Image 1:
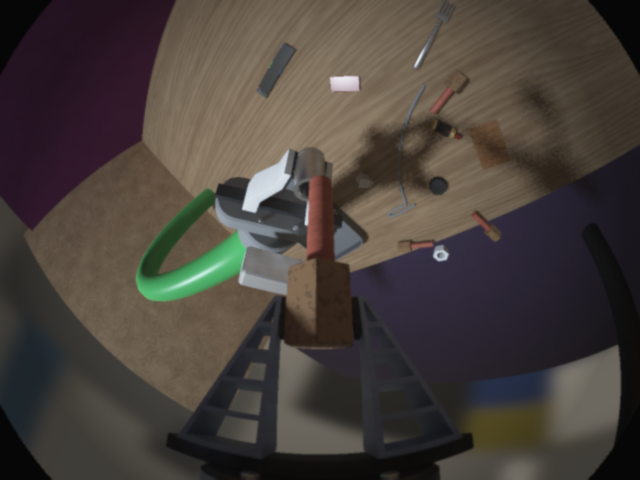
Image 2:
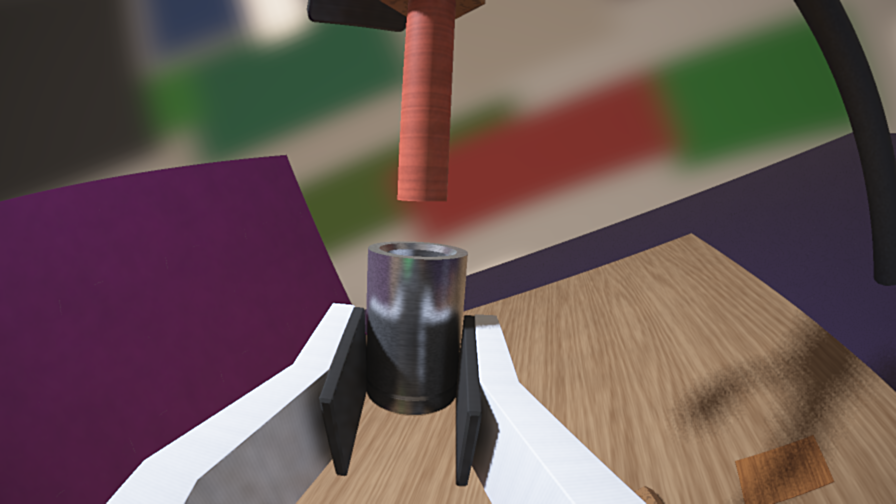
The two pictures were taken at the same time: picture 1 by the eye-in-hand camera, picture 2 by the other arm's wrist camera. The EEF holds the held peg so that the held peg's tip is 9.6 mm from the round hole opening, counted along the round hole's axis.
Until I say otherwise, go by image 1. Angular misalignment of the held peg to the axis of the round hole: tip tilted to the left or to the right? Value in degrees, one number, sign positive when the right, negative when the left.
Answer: 1.6
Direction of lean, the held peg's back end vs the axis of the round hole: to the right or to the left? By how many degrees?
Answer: Left, 1.6°
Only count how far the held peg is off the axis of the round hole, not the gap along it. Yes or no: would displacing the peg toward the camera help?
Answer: No
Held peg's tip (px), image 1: (320, 183)
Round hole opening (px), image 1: (310, 190)
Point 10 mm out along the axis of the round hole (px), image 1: (310, 202)
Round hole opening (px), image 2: (418, 249)
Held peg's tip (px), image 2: (422, 200)
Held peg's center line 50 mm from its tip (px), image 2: (431, 10)
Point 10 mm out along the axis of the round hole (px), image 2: (420, 201)
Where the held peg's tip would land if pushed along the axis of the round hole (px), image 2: (419, 238)
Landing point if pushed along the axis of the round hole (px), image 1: (320, 172)
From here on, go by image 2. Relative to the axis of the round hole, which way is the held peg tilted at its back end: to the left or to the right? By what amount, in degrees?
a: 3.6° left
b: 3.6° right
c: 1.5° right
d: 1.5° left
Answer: d
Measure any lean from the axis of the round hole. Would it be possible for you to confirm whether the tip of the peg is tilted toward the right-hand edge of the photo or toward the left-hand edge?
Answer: It is tilted toward the right-hand edge.
